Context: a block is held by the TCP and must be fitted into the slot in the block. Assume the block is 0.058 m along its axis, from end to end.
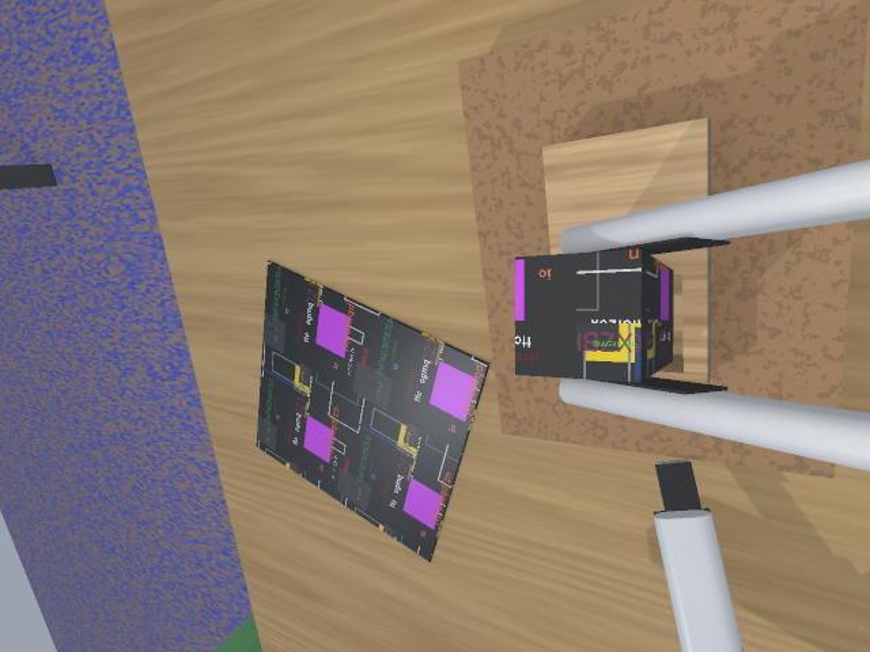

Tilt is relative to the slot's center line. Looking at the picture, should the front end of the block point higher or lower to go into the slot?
higher

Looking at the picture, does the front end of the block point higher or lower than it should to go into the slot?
lower

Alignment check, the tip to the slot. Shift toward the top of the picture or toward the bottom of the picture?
down

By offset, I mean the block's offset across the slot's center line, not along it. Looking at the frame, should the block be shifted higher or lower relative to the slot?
Lower

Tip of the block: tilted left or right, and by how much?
Right by 2.6°

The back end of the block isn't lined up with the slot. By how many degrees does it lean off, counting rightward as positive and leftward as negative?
-2.6°

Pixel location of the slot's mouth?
(628, 324)

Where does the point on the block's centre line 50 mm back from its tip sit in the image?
(583, 316)

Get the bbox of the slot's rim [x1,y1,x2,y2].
[576, 274, 683, 372]

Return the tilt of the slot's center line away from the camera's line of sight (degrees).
20.0°

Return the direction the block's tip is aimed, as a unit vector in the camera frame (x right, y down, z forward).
[0.52, -0.02, 0.86]

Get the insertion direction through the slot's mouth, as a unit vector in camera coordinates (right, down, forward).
[0.50, -0.30, 0.81]

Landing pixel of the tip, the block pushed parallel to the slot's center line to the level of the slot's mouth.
(629, 311)

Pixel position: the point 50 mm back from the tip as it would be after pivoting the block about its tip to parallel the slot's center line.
(585, 375)
